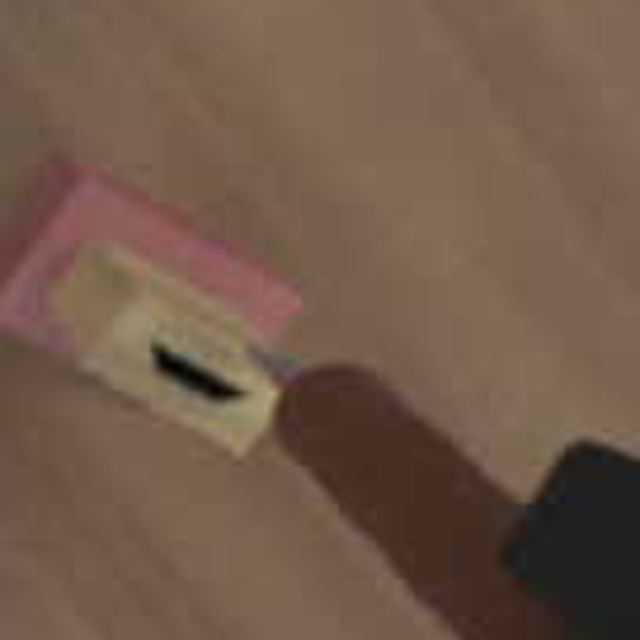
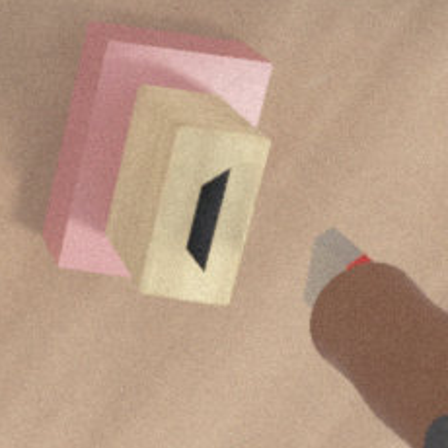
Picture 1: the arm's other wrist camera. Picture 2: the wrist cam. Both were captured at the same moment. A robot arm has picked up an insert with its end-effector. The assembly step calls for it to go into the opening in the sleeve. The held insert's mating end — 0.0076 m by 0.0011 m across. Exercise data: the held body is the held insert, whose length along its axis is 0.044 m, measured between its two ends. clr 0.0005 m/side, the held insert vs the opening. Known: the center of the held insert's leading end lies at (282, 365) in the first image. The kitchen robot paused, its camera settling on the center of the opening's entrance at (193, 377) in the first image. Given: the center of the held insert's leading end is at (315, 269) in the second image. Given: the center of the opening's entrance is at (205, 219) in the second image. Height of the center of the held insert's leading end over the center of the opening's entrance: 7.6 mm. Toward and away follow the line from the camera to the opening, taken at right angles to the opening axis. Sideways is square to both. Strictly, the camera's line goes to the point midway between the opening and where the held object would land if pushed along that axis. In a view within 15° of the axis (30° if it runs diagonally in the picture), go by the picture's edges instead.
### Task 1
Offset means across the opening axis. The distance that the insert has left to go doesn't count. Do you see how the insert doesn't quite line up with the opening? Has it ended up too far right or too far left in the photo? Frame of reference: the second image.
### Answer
It's ended up too far right.
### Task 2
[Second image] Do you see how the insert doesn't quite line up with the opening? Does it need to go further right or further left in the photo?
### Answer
It needs to go further left.
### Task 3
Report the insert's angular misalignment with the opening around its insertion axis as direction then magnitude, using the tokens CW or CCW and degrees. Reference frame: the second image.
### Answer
CCW 5
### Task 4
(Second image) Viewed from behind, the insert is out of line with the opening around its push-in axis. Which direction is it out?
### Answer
Counterclockwise
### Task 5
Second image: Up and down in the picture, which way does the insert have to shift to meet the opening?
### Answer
Up
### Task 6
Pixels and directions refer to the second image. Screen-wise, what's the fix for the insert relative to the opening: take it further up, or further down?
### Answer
Take it further up on the screen.
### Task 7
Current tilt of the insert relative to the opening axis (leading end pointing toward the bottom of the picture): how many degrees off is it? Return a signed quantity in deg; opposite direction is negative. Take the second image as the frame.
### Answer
-1
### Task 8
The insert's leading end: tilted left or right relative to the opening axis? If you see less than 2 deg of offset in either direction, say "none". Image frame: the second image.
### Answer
left
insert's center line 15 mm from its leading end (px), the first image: (394, 475)
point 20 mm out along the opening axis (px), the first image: (302, 532)
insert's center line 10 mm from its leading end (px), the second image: (381, 332)
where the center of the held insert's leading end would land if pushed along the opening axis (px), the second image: (278, 230)
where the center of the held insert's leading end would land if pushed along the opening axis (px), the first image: (242, 316)
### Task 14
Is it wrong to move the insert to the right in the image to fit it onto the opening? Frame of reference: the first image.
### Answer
Yes
